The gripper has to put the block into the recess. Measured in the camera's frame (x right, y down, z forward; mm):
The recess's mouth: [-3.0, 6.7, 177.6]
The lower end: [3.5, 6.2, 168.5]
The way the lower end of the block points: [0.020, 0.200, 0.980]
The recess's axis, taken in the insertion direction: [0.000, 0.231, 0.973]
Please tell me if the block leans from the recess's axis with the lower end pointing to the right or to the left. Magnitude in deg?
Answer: 1° right
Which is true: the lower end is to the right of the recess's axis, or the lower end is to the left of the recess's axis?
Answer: Right
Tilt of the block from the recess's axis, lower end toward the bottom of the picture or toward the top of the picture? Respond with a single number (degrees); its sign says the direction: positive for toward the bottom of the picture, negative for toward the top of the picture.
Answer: -2
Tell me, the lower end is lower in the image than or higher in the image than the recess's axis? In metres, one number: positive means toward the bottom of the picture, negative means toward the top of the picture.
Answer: 0.0016
